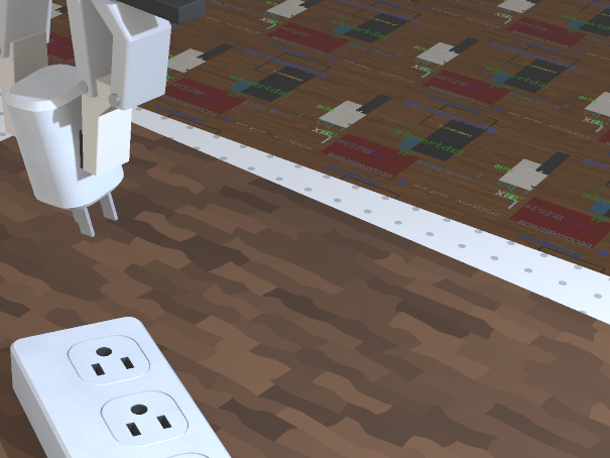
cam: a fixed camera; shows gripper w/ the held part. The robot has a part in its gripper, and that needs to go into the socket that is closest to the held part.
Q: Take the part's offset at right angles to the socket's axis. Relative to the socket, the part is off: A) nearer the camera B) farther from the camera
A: B
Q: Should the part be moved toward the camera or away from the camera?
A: toward the camera
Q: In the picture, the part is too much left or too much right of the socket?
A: Too much left
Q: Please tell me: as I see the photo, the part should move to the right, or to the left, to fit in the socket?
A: To the right
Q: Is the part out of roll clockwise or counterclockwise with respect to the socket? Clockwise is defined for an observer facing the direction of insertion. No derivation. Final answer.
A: counterclockwise
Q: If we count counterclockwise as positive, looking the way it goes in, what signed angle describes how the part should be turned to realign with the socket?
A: -25°
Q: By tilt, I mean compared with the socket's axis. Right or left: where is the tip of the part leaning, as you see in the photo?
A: right
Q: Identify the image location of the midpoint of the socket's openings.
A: (108, 359)
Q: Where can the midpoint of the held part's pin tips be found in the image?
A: (91, 223)
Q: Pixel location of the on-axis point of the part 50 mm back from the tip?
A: (57, 111)
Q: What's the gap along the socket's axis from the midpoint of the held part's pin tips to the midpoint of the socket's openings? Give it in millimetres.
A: 64.2 mm
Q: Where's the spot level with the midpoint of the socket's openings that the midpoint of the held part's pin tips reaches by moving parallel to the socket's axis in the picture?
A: (94, 357)
